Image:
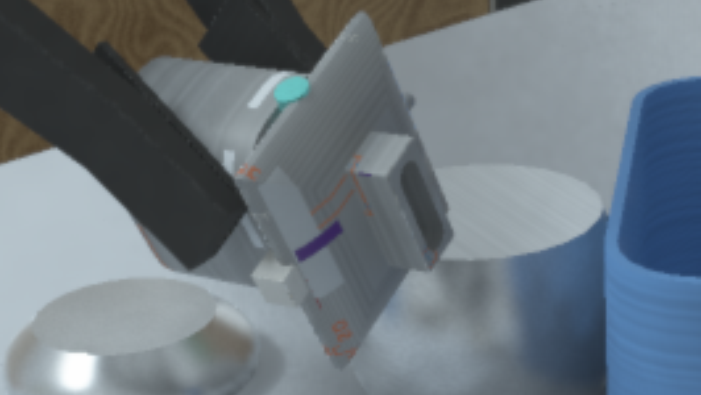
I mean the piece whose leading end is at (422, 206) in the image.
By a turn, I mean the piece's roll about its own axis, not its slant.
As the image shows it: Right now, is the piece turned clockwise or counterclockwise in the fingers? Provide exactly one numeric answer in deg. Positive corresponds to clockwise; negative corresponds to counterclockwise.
-24
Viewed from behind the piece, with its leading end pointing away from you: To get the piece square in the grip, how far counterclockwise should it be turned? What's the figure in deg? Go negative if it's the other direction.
24
